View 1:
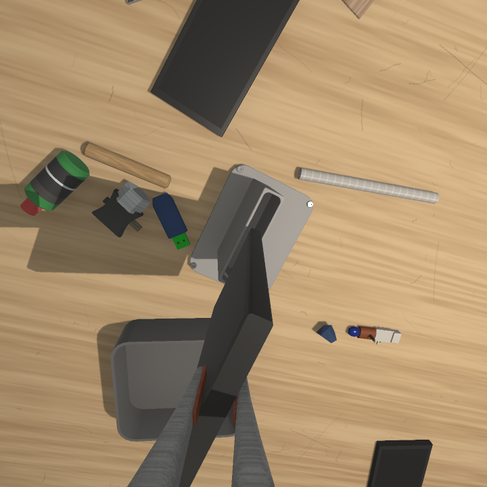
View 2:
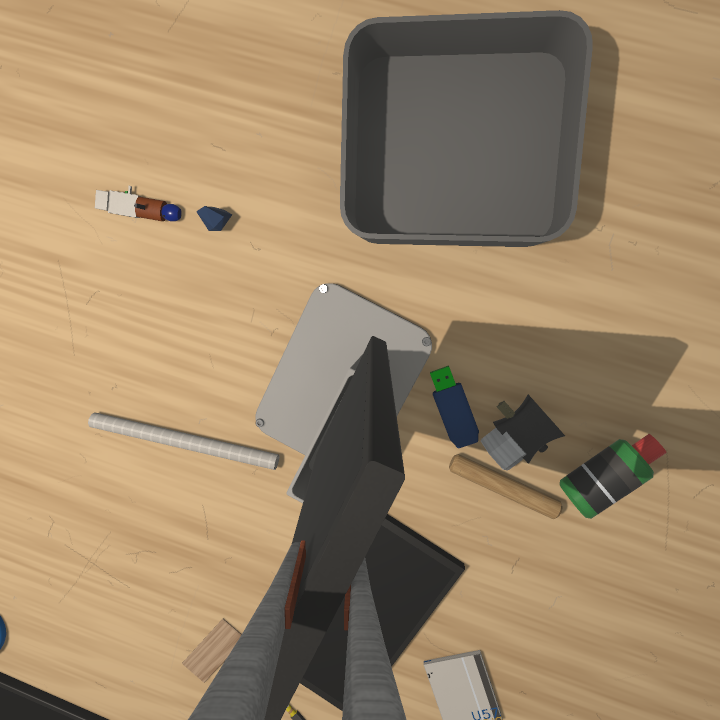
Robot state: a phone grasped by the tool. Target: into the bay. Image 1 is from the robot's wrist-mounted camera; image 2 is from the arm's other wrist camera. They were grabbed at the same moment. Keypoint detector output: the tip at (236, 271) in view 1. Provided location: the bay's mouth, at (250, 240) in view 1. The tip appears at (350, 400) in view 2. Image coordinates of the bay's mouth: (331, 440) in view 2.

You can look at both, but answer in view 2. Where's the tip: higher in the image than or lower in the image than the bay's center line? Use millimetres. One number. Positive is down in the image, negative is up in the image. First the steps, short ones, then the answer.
Tip at (350, 400), bay at (331, 440)
Gap along the axis ≈ 3.3 mm
Pushed straight in, it lands at (351, 398)
Its miss has a component of 42.9 px up in the image
Scale that way ≈ 2.04 px/mm
Offset = 42.9 / 2.04 = 21.0 mm
Final answer: -21.0
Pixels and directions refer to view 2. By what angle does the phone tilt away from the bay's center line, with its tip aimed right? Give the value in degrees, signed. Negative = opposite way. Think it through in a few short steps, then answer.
Tip at (350, 400)
50 mm back along its center line: (344, 441)
If it were straight, that would be at (329, 432)
The difference has a component of 15.1 px right
At about 2.71 px/mm, that's 15.1 / 2.71 = 5.6 mm
Its tail end leans asin(5.6 / 50) = 6° that way, so its tip points left
Final answer: -6
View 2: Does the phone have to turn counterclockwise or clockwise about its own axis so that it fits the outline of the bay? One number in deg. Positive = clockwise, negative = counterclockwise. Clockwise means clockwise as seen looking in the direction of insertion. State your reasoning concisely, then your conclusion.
Across its tip, its midline runs from (343, 397) to (358, 403)
Matched to the bay, that would run from (343, 396) to (357, 403)
So it's rolled about 2° counterclockwise
Final answer: 2
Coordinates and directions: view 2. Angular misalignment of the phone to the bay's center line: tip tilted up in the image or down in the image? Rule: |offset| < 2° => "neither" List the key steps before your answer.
Tip at (350, 400)
50 mm back along its center line: (344, 441)
If it were straight, that would be at (329, 432)
The difference has a component of 7.7 px down in the image
At about 2.64 px/mm, that's 7.7 / 2.64 = 2.9 mm
Its tail end leans asin(2.9 / 50) = 3° that way, so its tip points up in the image
Final answer: Up
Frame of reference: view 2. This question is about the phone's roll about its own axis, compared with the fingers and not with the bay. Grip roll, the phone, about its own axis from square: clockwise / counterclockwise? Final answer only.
Clockwise
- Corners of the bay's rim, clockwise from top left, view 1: (266, 190), (282, 198), (236, 286), (221, 279)
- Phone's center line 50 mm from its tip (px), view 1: (232, 299)
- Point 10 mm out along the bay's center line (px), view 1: (252, 244)
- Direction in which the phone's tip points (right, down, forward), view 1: [0.03, -0.22, 0.98]
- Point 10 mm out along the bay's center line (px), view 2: (326, 447)
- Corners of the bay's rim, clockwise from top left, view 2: (351, 372), (374, 385), (312, 505), (290, 493)
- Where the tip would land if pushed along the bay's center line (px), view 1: (236, 269)
